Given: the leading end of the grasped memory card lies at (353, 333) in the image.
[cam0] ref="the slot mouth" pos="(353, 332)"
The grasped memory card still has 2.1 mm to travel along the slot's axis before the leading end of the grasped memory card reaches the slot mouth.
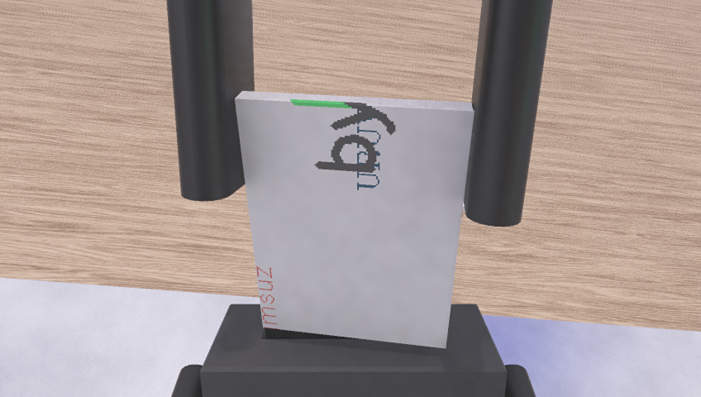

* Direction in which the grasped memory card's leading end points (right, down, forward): [0.00, 0.86, 0.50]
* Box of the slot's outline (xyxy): [261, 325, 445, 338]
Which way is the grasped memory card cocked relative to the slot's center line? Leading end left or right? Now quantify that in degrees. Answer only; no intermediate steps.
0 degrees
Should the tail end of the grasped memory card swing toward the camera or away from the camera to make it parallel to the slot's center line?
Away
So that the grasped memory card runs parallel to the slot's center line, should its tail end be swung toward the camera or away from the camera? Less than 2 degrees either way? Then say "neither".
Away
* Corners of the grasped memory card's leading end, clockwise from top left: (267, 317), (445, 337), (445, 349), (263, 328)
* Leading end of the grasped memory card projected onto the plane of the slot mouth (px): (353, 346)
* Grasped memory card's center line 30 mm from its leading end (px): (352, 118)
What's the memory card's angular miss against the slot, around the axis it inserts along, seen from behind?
9 degrees clockwise
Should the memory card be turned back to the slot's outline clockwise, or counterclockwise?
counterclockwise
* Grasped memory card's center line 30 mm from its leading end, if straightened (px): (353, 103)
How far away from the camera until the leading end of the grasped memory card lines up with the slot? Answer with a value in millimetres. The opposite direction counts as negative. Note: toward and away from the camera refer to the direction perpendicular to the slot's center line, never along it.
3.4
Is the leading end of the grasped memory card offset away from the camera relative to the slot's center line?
No
